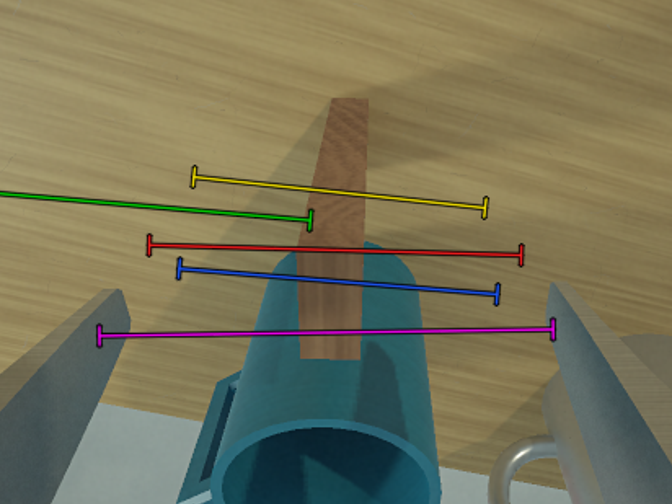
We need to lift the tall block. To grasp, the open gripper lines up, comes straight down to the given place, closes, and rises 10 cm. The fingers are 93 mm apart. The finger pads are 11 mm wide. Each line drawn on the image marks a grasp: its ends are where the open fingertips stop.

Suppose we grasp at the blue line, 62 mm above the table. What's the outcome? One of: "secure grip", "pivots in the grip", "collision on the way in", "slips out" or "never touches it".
secure grip
